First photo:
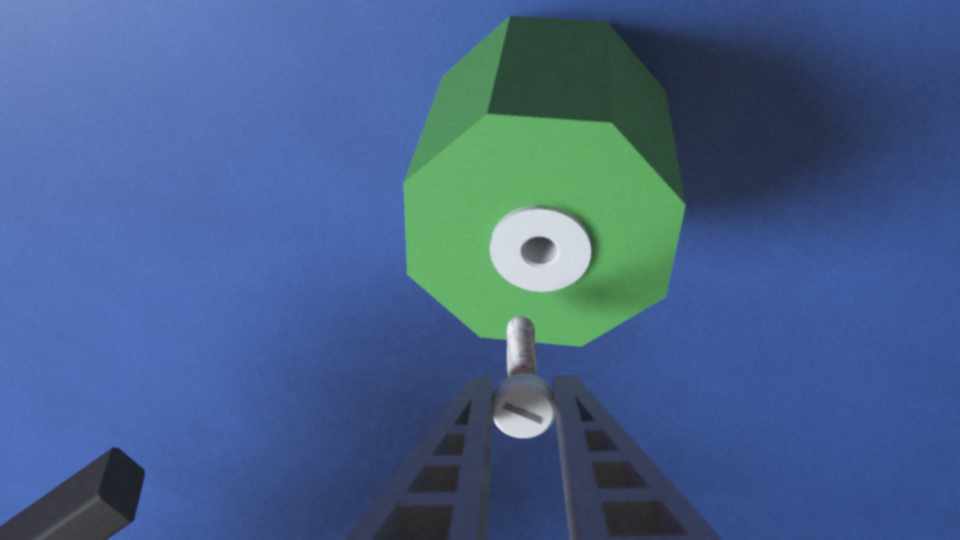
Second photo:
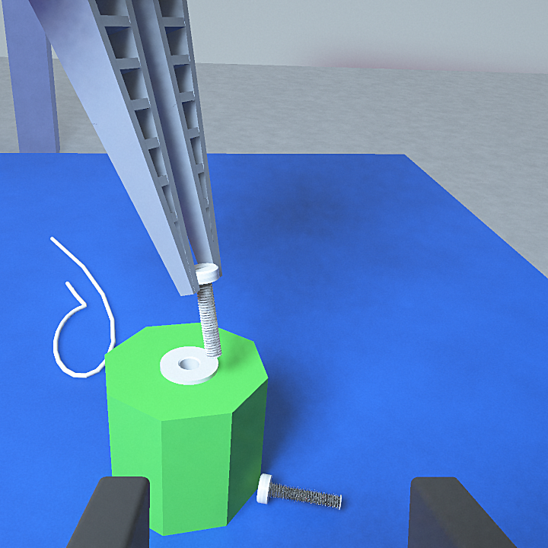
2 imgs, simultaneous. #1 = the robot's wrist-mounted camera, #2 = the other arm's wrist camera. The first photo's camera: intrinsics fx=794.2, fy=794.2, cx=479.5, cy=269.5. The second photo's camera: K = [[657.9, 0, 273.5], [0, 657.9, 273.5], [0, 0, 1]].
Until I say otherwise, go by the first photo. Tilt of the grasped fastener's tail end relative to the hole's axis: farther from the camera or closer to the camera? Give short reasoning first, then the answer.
Leading end at [520, 327]
20 mm back along its center line: [522, 386]
If it were straight, that would be at [512, 409]
The difference has a component of 21.1 px closer to the camera
At about 4.42 px/mm, that's 21.1 / 4.42 = 4.8 mm
Its tail end leans asin(4.8 / 20) = 14° that way, so its leading end points farther from the camera
Answer: Closer

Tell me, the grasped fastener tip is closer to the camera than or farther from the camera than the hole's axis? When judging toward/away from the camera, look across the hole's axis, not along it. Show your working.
The first photo: leading end at [520, 327], hole at [540, 252]
The second photo: leading end at [213, 355], hole at [189, 363]
Let g be the gap along the axis, d the offset away from the first photo's camera, and s the offset to the right in the first photo
s ≈ -2.1 mm
In the first photo it looks 13.9 mm out along the axis: 0.58 g + 0.81 d + 0.01 s = 13.9
In the second photo it looks 2.3 mm out along the axis: 0.81 g - 0.36 d + 0.47 s = 2.3
Solving: g = 8.9 mm, d = 10.8 mm
Answer: Farther
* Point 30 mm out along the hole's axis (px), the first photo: [529, 367]
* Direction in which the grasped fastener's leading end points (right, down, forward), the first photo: [0.03, -0.40, 0.92]
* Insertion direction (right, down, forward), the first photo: [0.11, -0.60, 0.79]
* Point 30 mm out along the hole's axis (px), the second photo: [190, 279]
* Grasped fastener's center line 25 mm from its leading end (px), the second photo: [202, 276]
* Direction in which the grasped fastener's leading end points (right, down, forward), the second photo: [0.10, 0.95, 0.30]
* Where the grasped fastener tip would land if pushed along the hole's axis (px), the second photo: [213, 378]
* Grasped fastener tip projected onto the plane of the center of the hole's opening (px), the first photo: [524, 297]

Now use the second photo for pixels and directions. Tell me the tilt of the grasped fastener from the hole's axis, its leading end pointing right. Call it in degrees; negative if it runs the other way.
9

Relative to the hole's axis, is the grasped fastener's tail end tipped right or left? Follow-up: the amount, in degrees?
Left, 9°

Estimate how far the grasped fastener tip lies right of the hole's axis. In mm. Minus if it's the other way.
7.4

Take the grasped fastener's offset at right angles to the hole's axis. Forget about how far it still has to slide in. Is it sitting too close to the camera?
Yes

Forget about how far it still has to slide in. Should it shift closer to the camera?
No
